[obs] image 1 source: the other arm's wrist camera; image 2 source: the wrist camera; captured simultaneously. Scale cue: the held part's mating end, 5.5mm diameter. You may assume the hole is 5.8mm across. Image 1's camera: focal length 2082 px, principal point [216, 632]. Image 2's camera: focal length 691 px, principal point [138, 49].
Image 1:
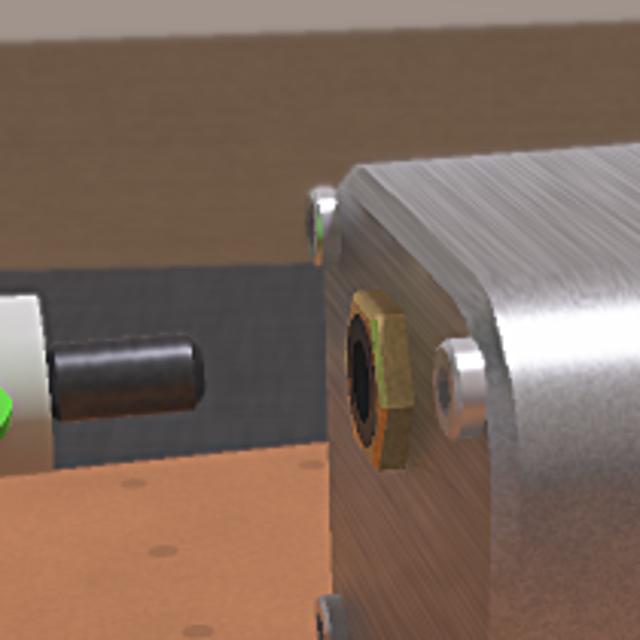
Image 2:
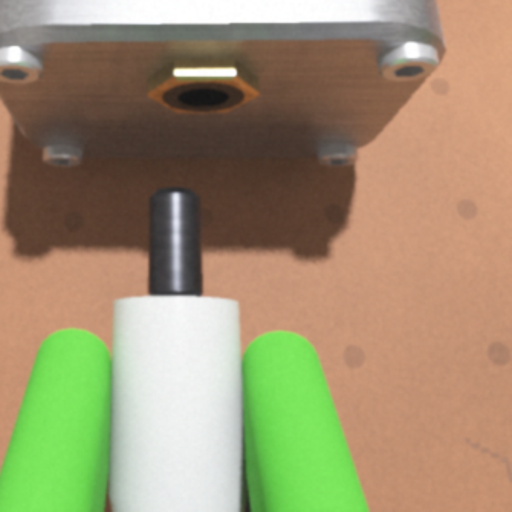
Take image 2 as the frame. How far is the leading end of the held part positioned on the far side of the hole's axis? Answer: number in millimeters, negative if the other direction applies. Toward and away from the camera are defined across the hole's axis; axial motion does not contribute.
-0.8
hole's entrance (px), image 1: [361, 381]
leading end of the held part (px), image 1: [200, 370]
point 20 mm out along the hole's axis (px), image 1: [74, 406]
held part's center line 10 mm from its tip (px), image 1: [58, 383]
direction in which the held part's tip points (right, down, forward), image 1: [0.99, -0.10, 0.12]
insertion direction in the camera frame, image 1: [0.99, -0.10, 0.12]
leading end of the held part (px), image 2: [174, 191]
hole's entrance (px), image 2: [203, 97]
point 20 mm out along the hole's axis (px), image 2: [208, 284]
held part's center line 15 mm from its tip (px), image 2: [176, 346]
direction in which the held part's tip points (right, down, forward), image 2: [0.01, -0.91, 0.42]
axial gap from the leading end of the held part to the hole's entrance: 10.8 mm
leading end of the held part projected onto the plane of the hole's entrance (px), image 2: [173, 95]
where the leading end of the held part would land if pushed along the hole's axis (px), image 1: [351, 357]
